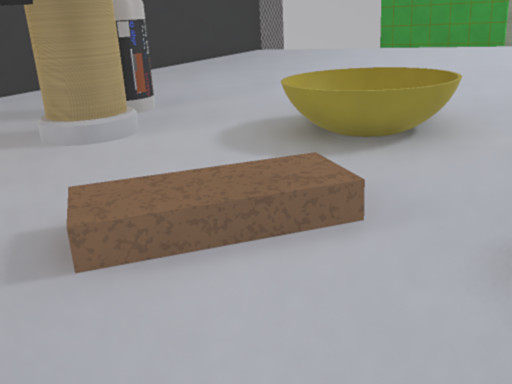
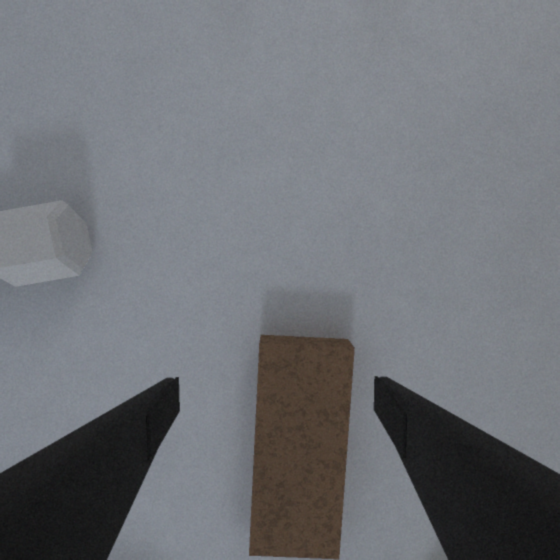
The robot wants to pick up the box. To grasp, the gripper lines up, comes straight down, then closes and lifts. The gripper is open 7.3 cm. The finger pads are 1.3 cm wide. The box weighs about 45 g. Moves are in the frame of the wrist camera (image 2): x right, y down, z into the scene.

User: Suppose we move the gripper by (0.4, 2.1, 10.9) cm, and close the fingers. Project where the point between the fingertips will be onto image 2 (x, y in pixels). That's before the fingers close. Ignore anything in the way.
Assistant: (283, 376)

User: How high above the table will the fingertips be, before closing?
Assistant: 0.5 cm

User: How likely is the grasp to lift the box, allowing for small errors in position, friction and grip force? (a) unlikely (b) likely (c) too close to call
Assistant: a
